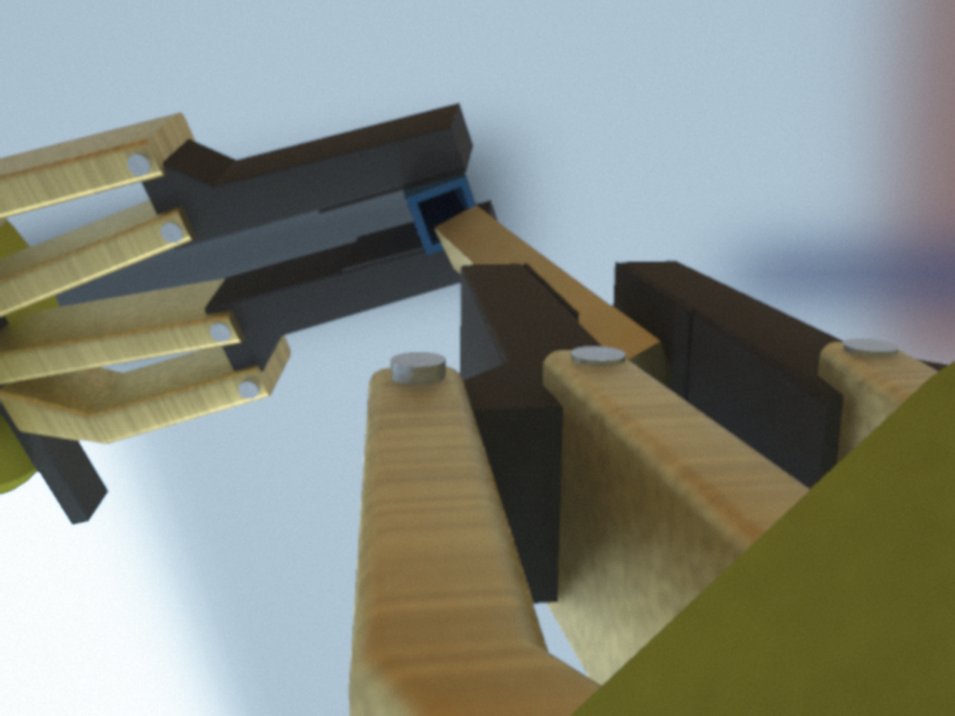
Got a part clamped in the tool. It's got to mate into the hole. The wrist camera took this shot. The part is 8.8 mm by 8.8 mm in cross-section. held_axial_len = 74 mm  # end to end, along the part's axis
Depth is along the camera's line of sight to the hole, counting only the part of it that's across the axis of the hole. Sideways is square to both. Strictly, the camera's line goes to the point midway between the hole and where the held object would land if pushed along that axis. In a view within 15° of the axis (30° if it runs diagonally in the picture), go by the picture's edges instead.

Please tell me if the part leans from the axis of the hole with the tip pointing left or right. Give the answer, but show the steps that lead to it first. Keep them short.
Tip at (464,237)
10 mm back along its center line: (481,251)
If it were straight, that would be at (474,254)
The difference has a component of 7.8 px right
At about 5.66 px/mm, that's 7.8 / 5.66 = 1.4 mm
Its tail end leans asin(1.4 / 10) = 8° that way, so its tip points left
Answer: left
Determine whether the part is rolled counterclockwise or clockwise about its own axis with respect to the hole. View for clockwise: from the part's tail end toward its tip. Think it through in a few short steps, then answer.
Across its tip, its midline runs from (444,248) to (485,225)
Matched to the hole, that would run from (443,246) to (486,228)
So it's rolled about 6° counterclockwise
Answer: counterclockwise
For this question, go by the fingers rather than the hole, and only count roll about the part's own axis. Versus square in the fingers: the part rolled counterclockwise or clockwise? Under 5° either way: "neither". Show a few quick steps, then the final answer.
Across its tip, its midline runs from (444,248) to (485,225)
Square in the fingers, that would run from (442,238) to (487,235)
So it's rolled about 26° counterclockwise
Answer: counterclockwise
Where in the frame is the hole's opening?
(446,216)
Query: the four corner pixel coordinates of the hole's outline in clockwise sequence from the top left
(416,202), (461,186), (476,229), (432,245)
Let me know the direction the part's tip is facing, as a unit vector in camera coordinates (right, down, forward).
[-0.30, -0.35, 0.89]
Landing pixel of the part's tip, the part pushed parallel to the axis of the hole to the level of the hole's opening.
(453,215)
